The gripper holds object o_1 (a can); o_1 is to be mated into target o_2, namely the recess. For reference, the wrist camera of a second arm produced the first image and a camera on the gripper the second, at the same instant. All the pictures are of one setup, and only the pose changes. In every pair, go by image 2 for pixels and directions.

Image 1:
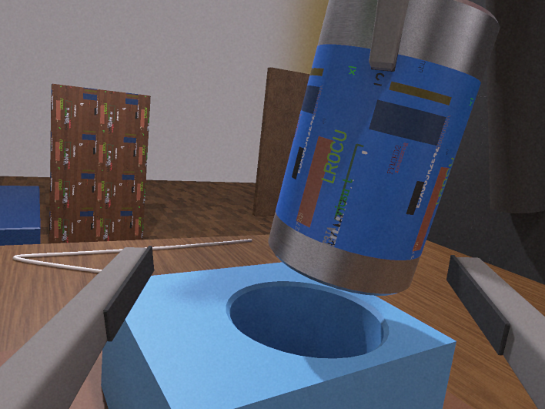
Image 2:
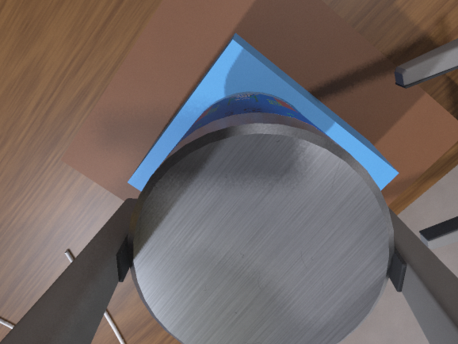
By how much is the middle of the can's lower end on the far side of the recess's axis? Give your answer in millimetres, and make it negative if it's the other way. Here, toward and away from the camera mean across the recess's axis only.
-10.6

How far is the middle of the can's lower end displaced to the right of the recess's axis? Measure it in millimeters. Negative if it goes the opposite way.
-1.0

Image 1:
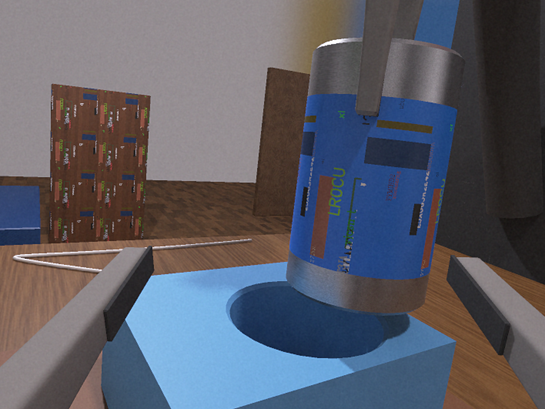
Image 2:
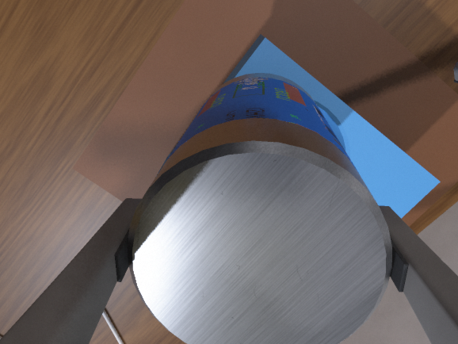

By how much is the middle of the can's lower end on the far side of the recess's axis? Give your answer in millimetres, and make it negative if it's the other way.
-20.4

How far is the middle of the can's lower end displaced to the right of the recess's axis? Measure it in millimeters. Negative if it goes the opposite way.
-9.1

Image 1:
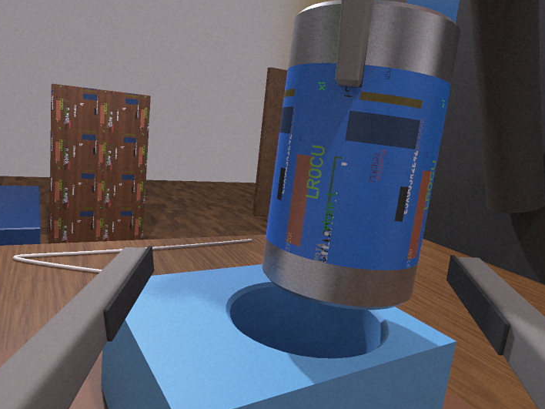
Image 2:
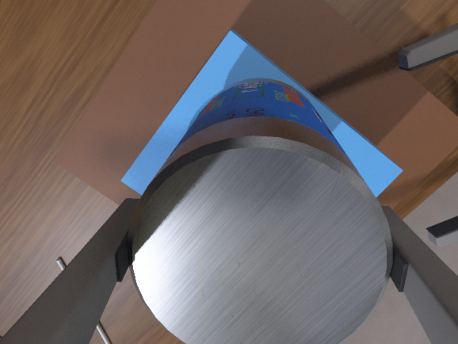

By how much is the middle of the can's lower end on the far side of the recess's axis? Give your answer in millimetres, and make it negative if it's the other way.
-11.2

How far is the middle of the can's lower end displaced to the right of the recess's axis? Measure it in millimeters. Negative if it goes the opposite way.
5.4
